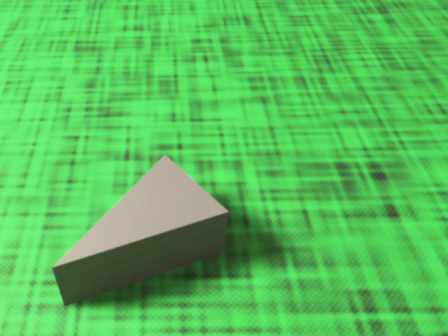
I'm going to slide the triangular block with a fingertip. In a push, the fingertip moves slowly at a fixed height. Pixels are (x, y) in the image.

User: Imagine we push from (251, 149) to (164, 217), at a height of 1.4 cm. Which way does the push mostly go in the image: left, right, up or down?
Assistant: left

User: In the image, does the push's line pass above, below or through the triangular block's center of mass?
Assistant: Through it

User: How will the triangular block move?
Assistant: It slides along with almost no turn.
